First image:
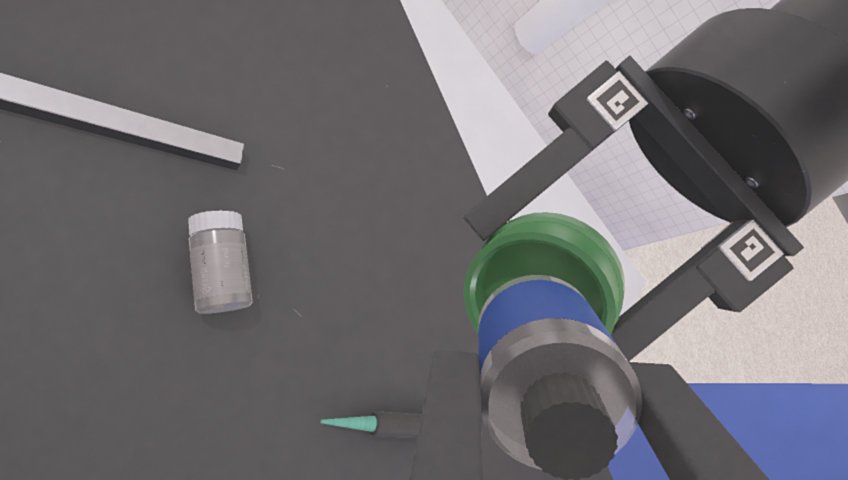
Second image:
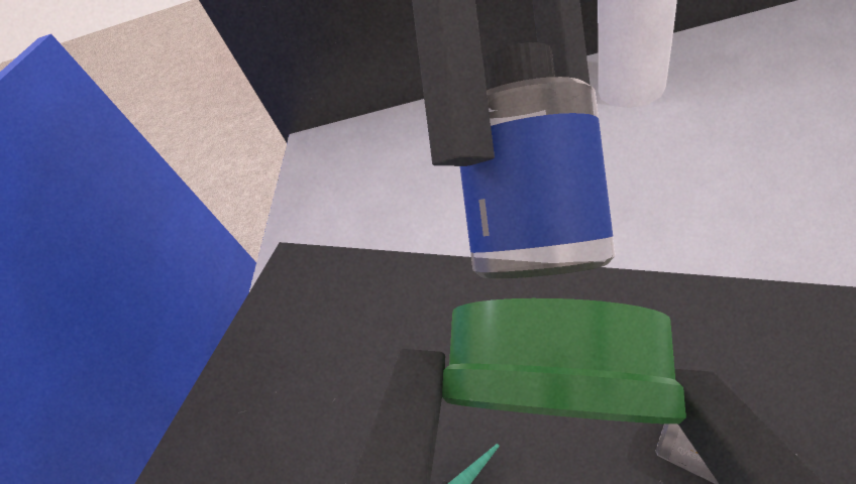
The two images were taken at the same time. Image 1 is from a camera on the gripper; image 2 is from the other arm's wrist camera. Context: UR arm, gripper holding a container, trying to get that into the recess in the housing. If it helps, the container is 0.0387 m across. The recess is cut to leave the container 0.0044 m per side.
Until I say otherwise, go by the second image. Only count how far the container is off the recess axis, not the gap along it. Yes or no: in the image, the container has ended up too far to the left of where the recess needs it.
Yes
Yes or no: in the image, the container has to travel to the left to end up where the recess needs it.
No
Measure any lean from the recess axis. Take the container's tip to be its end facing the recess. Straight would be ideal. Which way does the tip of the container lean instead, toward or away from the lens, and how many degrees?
Away from the lens, 20°
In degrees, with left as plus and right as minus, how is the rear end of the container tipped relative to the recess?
+7°
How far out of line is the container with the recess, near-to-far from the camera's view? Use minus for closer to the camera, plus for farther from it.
-2.1 mm
